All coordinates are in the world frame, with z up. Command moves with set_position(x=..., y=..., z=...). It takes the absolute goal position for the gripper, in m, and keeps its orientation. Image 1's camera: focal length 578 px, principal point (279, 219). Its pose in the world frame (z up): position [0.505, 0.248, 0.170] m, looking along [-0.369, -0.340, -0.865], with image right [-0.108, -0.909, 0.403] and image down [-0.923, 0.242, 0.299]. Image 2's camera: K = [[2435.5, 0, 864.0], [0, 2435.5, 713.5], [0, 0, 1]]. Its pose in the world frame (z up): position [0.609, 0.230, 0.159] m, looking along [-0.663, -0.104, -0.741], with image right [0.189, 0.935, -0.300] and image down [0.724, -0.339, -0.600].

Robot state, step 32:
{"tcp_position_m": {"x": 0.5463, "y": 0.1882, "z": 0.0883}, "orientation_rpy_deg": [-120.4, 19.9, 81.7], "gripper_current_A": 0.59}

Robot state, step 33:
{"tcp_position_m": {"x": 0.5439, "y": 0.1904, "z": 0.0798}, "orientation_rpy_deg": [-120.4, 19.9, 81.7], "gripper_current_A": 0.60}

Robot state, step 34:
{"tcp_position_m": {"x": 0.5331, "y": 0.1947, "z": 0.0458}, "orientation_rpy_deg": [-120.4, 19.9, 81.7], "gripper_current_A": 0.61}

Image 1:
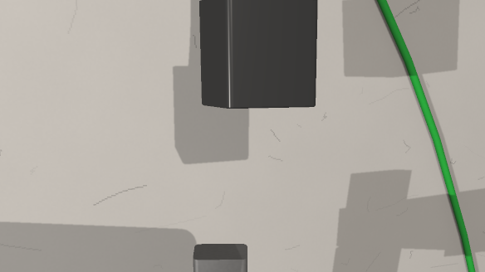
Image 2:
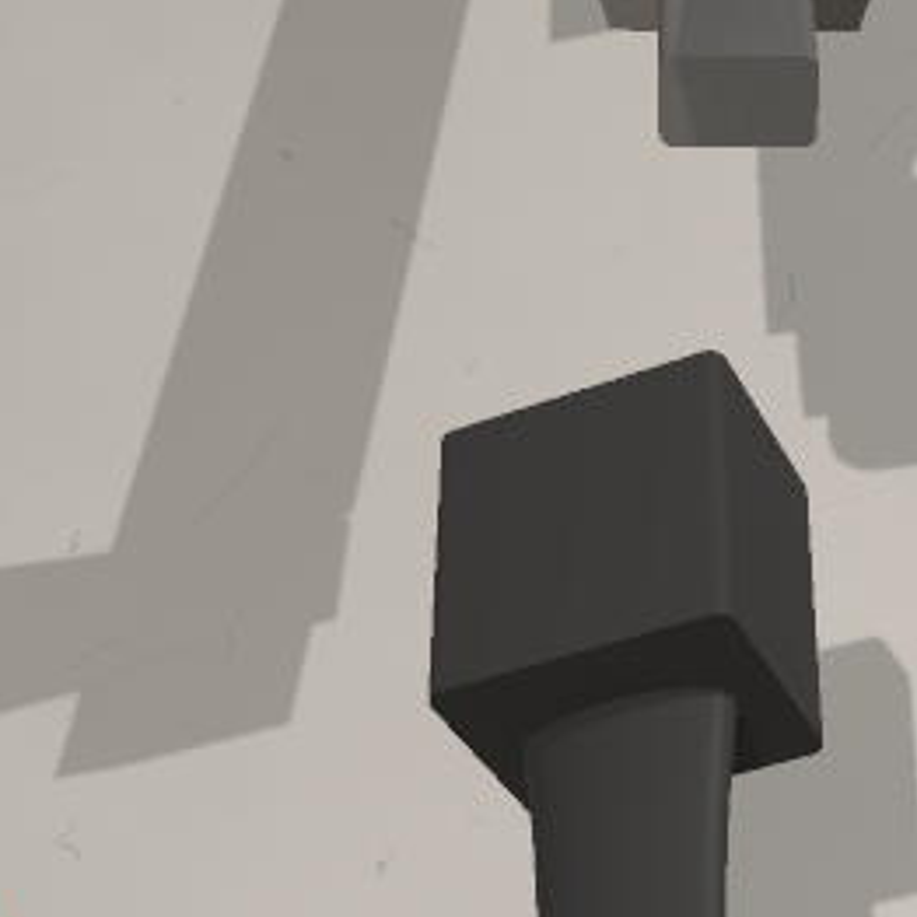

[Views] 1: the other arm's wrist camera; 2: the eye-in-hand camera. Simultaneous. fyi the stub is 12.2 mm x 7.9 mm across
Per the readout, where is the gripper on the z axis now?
0.0458 m
